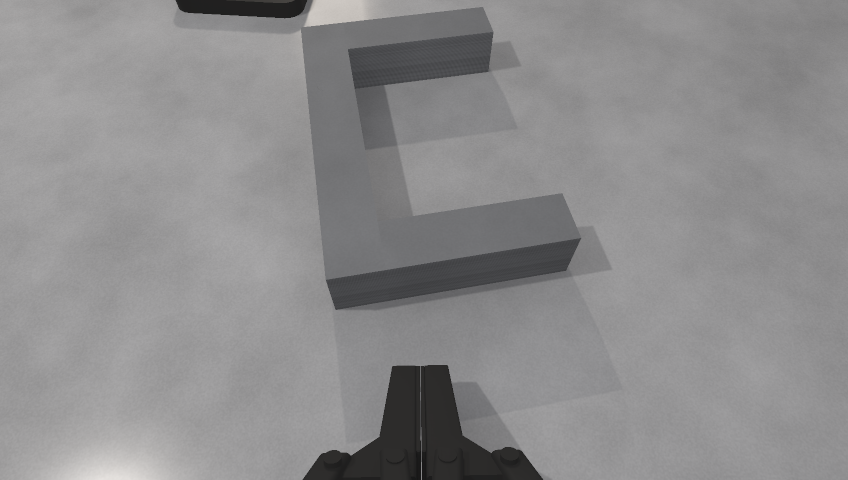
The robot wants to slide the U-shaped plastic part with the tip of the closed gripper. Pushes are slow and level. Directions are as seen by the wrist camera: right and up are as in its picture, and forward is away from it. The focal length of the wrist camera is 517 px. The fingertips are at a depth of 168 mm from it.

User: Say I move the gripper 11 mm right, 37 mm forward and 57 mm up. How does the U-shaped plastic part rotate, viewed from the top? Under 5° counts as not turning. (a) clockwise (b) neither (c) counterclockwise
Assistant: c

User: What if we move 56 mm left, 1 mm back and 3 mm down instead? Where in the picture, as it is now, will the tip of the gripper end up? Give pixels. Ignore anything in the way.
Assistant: (246, 392)

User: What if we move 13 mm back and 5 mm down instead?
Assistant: (419, 409)
